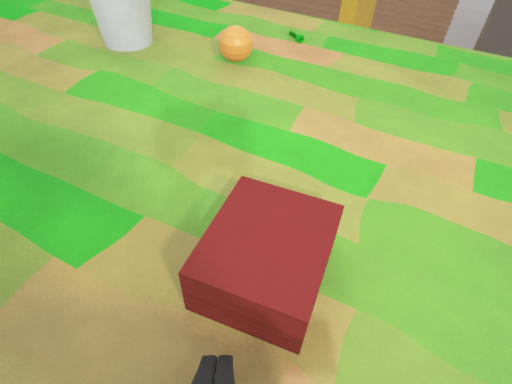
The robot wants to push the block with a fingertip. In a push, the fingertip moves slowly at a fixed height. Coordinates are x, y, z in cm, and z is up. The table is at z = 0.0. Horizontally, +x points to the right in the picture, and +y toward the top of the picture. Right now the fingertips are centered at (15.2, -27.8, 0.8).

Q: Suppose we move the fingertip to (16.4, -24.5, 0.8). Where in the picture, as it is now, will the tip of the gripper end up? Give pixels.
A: (248, 301)

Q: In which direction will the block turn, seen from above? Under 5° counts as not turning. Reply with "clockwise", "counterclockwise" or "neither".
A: neither

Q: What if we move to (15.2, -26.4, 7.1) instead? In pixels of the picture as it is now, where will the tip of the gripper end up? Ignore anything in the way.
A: (212, 256)

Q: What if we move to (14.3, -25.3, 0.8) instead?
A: (203, 316)

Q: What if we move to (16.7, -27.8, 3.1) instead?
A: (256, 351)
